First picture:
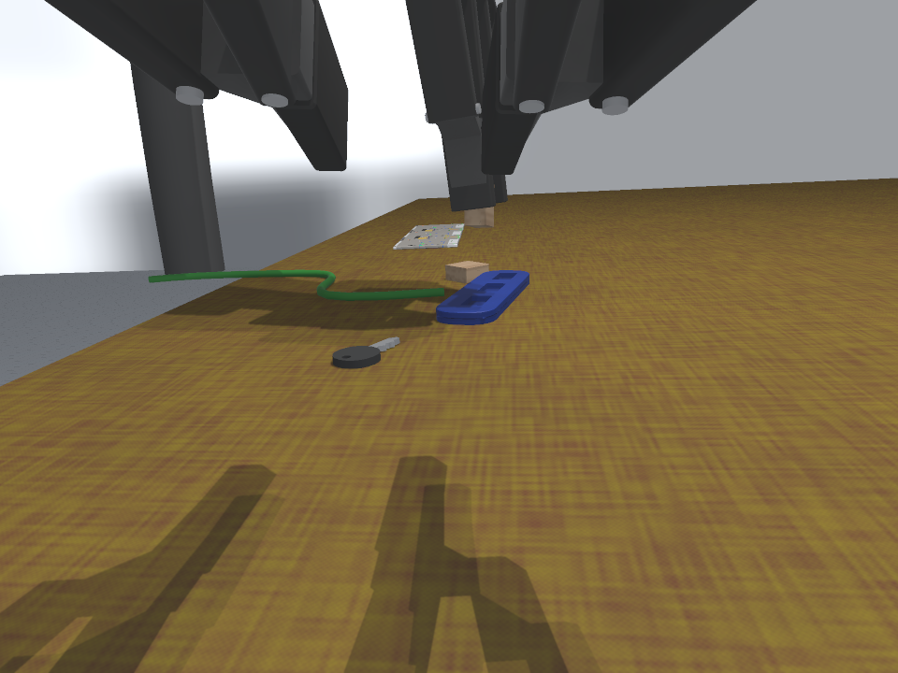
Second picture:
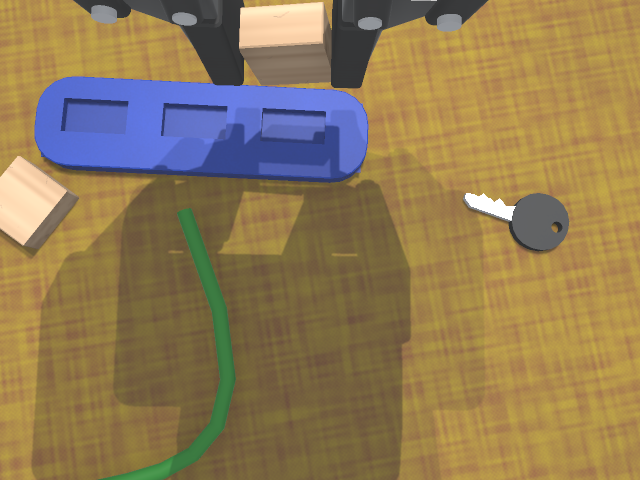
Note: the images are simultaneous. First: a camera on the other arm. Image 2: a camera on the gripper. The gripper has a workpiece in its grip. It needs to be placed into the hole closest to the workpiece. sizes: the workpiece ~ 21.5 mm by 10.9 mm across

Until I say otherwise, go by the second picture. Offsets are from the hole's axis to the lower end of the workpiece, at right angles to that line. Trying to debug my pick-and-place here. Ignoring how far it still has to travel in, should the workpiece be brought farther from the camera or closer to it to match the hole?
Closer
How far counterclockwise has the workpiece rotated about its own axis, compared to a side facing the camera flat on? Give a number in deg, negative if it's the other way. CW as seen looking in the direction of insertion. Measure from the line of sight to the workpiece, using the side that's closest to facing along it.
-23
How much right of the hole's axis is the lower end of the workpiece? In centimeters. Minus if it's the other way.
0.3
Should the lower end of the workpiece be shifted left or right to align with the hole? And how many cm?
left, 0.3 cm
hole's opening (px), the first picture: [476, 300]
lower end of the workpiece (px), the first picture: [479, 226]
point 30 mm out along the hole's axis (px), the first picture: [474, 246]
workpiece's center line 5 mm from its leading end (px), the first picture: [479, 217]
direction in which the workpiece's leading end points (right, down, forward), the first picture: [0.00, 0.99, 0.12]
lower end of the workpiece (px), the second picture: [298, 66]
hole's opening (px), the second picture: [293, 126]
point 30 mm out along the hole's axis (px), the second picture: [291, 93]
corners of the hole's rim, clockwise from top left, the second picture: [262, 108], [326, 111], [324, 144], [260, 141]
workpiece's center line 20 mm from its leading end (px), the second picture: [283, 31]
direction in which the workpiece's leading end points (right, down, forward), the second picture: [0.15, 0.14, 0.98]
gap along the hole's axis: 4.1 cm
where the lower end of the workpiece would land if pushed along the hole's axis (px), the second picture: [300, 116]
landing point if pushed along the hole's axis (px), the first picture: [482, 301]
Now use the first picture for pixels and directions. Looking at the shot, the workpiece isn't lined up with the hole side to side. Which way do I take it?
Left
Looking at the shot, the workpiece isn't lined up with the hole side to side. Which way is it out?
Right
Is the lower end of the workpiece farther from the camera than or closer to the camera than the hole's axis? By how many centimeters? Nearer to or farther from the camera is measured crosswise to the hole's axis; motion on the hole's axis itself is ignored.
closer, 0.3 cm
